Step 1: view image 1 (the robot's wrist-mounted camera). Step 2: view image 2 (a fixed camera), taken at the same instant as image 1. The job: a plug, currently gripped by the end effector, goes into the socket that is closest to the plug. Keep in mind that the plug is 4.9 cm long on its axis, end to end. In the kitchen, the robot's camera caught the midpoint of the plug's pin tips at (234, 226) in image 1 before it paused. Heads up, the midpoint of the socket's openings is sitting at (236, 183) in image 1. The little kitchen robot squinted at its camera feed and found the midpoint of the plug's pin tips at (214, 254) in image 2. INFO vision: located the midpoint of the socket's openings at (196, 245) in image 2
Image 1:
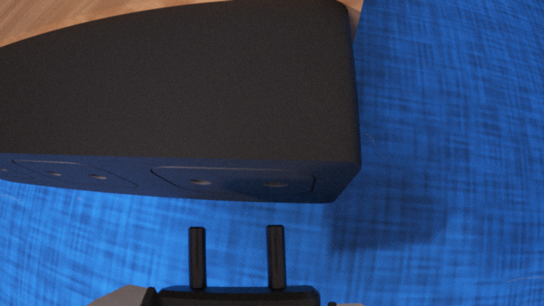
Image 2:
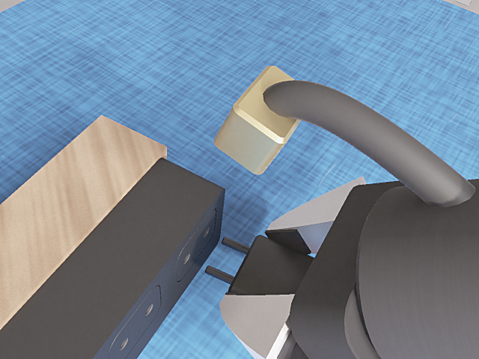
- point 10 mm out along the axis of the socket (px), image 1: (233, 224)
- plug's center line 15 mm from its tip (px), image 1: (236, 289)
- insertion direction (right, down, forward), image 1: [0.04, -0.96, 0.29]
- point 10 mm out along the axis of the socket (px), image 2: (213, 254)
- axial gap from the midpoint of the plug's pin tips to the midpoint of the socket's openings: 10 mm
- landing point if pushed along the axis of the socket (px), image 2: (197, 244)
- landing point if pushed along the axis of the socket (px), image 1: (237, 183)
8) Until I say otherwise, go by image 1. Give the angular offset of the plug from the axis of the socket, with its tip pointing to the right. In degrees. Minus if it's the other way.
-4
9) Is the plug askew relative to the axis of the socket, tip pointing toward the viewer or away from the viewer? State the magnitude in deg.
away, 1°
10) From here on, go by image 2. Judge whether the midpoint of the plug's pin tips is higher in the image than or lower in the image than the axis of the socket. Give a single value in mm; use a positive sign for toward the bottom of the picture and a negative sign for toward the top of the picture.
0
